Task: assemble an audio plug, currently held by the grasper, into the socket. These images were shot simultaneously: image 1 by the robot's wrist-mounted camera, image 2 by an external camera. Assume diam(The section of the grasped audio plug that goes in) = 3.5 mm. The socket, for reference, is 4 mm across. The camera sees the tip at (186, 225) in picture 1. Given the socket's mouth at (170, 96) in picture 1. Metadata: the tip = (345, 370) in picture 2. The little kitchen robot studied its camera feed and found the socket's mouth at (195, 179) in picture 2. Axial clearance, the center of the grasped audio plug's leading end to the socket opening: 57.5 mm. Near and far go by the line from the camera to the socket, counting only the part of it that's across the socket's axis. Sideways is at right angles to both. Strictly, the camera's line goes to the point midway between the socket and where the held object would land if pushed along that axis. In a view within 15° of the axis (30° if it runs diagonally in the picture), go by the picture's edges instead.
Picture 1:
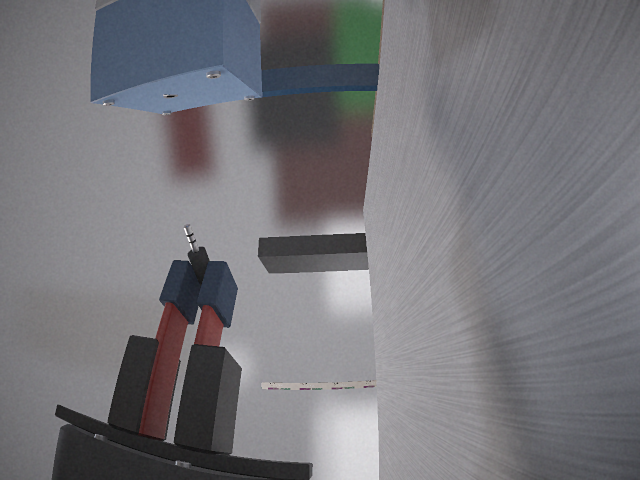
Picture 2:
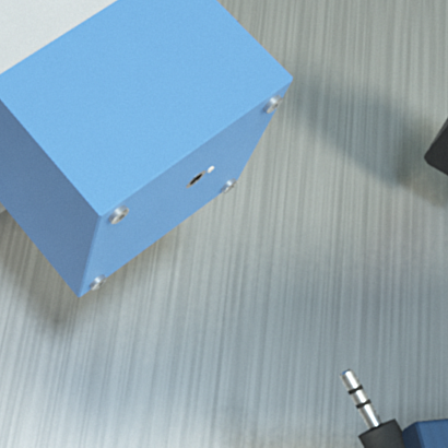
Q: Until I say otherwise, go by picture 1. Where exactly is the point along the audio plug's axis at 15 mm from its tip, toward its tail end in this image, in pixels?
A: (196, 253)

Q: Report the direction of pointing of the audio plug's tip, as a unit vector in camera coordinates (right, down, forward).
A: [-0.15, -0.87, -0.48]

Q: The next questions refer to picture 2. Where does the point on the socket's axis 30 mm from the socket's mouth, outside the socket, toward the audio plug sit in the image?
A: (277, 269)

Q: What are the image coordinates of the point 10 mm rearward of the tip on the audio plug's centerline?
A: (367, 411)

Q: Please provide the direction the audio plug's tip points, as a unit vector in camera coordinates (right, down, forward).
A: [-0.42, -0.86, 0.28]

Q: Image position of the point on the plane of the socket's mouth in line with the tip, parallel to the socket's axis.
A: (181, 188)

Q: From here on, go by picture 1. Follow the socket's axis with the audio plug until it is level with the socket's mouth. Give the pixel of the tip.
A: (174, 98)

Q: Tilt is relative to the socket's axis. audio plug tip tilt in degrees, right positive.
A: -10

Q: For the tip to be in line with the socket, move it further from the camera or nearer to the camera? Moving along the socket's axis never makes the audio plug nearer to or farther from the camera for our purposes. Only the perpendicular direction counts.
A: nearer

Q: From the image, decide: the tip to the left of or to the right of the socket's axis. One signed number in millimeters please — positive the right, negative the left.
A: 2

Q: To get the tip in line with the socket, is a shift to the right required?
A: no

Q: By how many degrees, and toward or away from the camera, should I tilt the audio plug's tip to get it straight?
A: 9 degrees, away from the camera.

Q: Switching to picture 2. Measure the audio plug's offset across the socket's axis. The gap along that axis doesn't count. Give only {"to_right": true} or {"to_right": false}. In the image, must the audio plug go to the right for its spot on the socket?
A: {"to_right": true}

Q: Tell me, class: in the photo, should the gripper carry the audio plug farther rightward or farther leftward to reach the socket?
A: It should carry it farther rightward.
